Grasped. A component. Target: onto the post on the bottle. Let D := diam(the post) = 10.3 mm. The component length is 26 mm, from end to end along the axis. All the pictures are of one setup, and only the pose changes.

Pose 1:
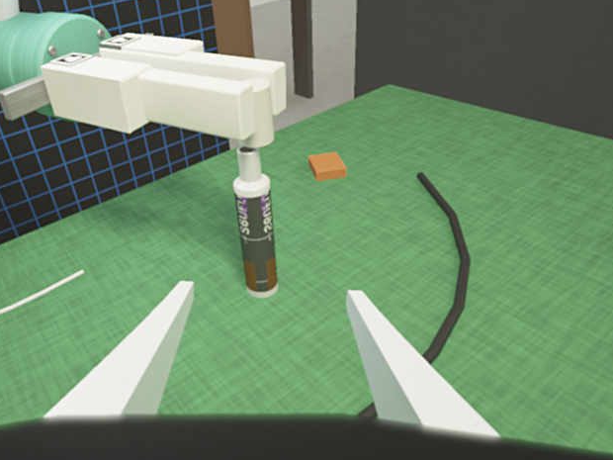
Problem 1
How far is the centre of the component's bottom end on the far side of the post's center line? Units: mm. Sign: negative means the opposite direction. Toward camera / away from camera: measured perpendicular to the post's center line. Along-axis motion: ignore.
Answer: +1.6

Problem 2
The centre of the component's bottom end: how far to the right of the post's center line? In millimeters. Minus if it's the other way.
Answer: +4.3

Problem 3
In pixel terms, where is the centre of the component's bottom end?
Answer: (256, 139)

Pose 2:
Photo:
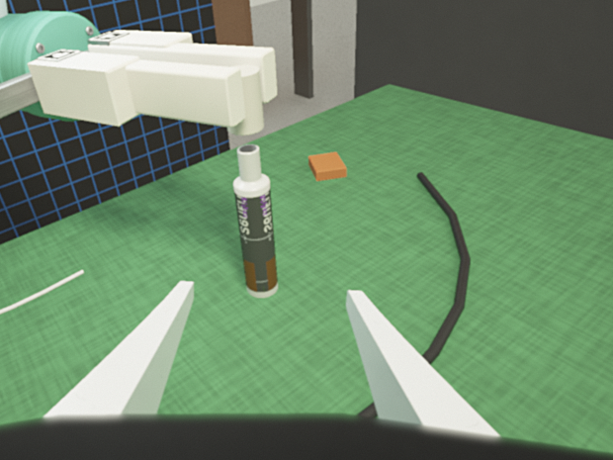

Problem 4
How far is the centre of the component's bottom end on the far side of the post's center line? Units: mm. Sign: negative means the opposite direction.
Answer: 0.0

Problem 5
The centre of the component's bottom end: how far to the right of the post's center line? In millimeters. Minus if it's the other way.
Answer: 0.0

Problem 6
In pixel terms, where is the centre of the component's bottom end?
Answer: (245, 127)

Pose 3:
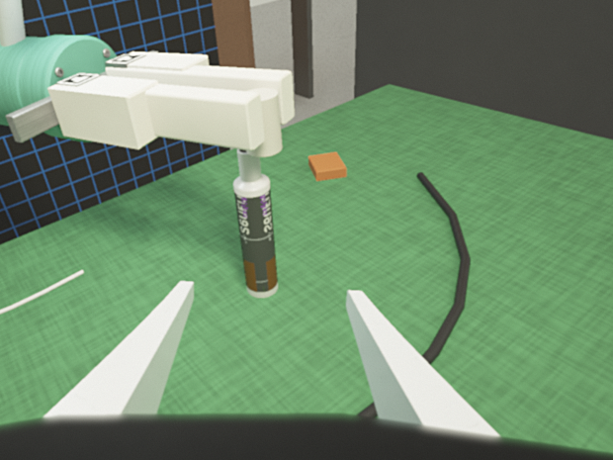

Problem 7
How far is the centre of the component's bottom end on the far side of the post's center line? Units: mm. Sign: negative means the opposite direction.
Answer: -3.0

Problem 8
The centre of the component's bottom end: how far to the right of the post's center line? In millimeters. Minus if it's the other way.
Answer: +7.5

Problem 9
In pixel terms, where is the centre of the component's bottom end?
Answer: (264, 149)

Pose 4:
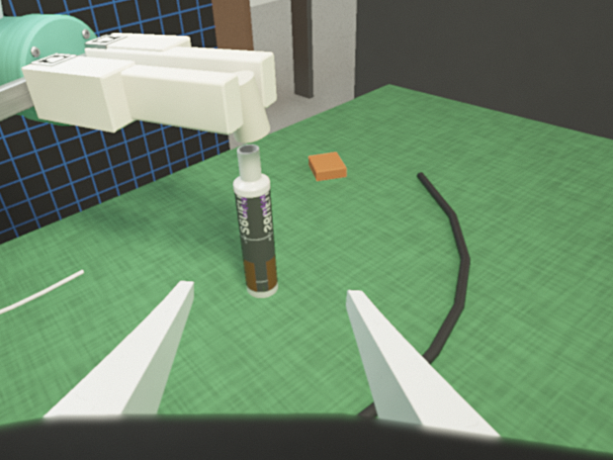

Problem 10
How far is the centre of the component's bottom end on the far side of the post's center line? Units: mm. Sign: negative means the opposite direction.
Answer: -4.4

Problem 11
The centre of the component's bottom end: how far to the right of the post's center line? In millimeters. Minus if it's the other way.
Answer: +2.8

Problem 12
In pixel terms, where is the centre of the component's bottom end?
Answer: (252, 133)

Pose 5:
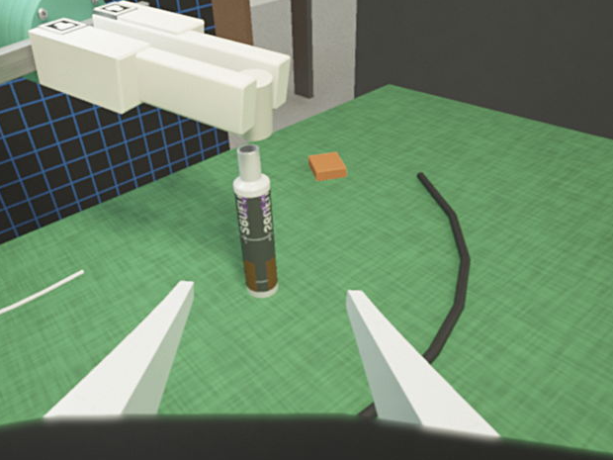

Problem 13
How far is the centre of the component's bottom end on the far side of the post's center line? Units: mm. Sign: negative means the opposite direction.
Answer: -0.3

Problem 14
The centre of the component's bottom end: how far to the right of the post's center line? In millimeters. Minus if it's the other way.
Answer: +3.7

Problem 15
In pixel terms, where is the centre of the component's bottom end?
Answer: (254, 131)

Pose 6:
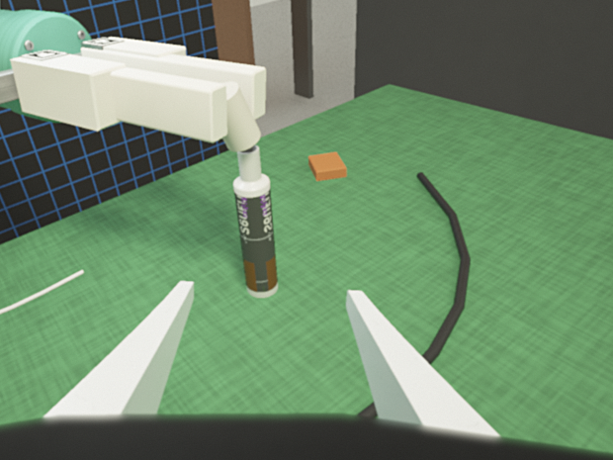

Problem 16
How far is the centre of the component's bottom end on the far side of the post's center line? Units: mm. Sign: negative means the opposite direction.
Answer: -1.3

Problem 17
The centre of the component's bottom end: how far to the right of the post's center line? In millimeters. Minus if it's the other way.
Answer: -1.3

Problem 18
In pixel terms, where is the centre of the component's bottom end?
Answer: (244, 140)
